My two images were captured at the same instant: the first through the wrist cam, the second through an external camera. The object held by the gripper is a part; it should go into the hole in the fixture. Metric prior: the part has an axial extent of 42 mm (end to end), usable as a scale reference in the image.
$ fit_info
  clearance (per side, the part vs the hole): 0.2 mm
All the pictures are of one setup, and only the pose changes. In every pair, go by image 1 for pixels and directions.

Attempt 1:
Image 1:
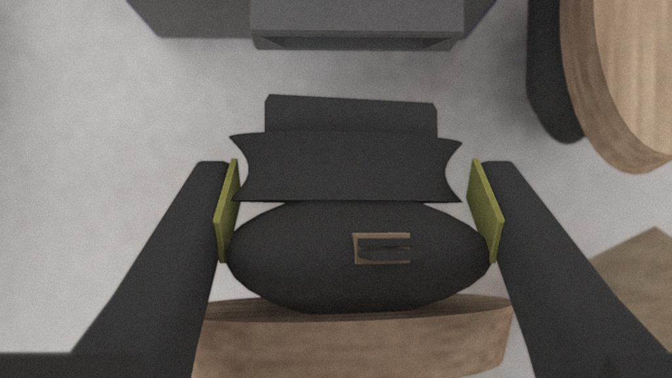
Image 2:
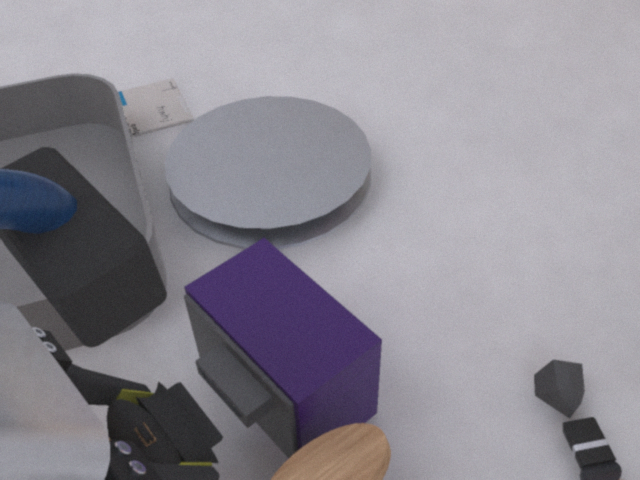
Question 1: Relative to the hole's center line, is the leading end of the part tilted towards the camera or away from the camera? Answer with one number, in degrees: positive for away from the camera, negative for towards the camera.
0
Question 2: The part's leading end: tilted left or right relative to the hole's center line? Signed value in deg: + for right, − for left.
0

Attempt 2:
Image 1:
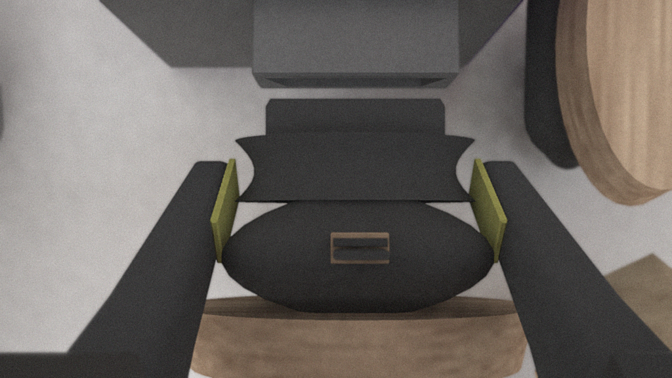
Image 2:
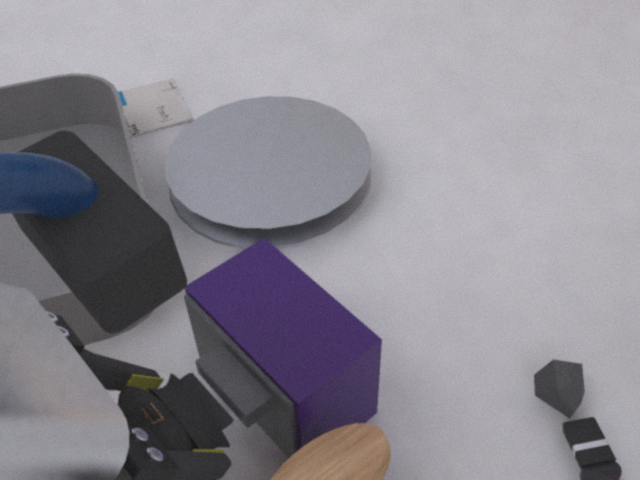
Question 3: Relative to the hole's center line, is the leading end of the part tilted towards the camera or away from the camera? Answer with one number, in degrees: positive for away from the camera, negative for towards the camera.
0
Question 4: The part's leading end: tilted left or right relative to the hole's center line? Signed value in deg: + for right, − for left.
0

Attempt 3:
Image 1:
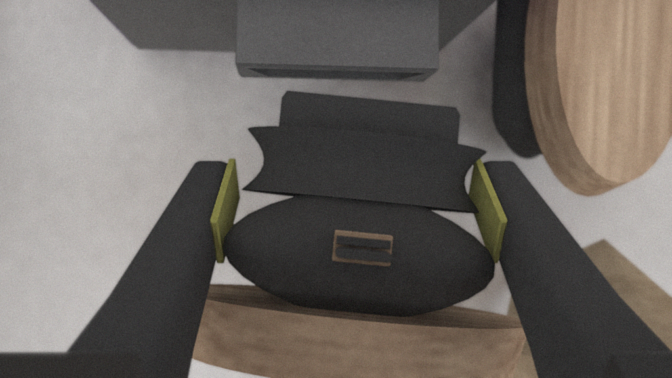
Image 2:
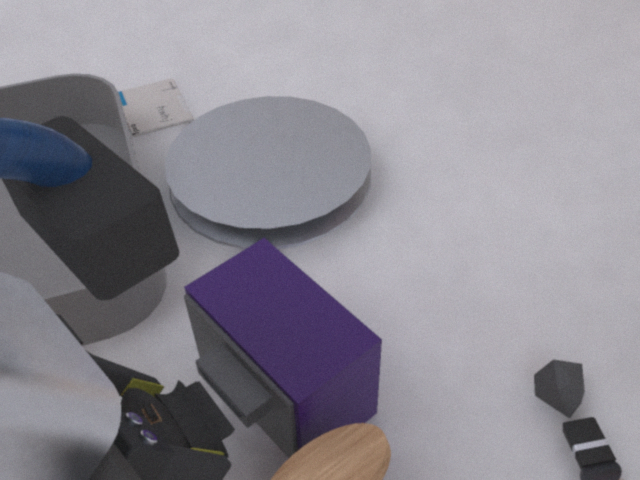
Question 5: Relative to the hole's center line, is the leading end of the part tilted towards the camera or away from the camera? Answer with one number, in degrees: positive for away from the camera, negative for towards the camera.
3
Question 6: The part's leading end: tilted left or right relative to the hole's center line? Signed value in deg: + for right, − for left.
5
